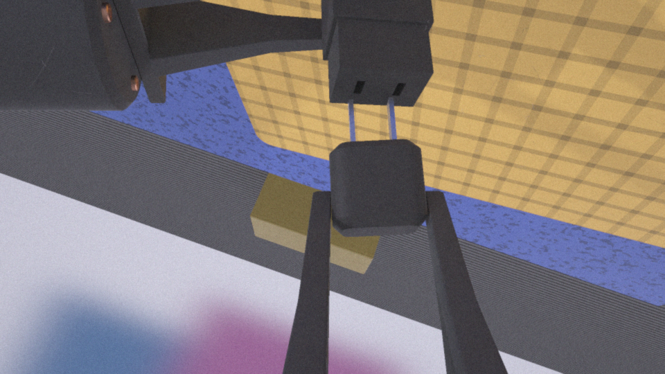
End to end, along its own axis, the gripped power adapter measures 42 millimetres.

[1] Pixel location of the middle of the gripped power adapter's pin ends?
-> (370, 101)
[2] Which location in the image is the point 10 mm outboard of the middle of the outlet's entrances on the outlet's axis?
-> (381, 117)
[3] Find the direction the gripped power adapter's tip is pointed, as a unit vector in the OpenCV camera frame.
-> [-0.05, -0.96, 0.28]
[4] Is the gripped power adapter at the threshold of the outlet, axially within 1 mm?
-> Yes
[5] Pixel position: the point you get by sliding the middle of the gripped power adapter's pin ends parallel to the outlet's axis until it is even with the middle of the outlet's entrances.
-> (370, 99)
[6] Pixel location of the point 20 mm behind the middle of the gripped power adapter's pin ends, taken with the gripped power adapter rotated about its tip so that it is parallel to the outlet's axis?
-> (374, 158)
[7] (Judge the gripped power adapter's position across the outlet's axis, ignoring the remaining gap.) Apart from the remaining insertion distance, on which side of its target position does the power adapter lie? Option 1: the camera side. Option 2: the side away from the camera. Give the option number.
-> 2
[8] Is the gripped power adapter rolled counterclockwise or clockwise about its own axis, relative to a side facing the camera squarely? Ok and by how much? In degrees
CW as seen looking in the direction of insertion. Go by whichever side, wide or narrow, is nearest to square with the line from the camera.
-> 5° clockwise
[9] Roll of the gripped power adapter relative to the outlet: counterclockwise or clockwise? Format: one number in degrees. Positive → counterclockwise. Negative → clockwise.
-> 10
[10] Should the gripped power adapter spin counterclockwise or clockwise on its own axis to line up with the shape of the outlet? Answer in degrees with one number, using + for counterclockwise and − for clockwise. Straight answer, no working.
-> -10
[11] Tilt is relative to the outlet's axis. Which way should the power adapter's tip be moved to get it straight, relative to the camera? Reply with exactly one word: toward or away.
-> away
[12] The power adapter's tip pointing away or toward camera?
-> toward
